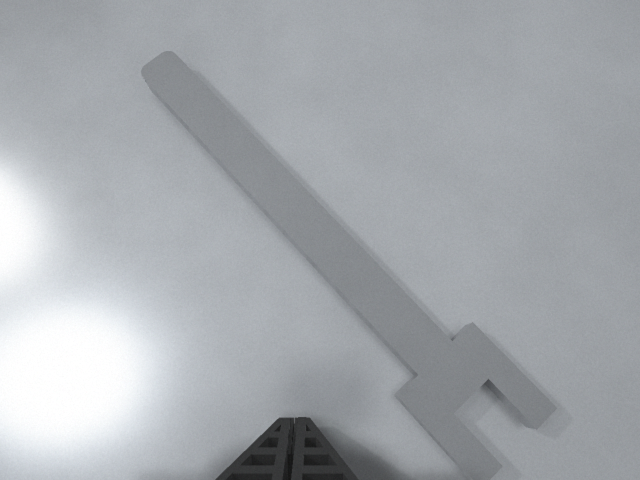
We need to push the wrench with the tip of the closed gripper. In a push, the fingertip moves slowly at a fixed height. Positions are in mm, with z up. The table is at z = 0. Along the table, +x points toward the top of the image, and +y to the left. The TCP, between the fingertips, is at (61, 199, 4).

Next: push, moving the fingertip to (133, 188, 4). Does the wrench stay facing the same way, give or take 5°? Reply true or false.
true
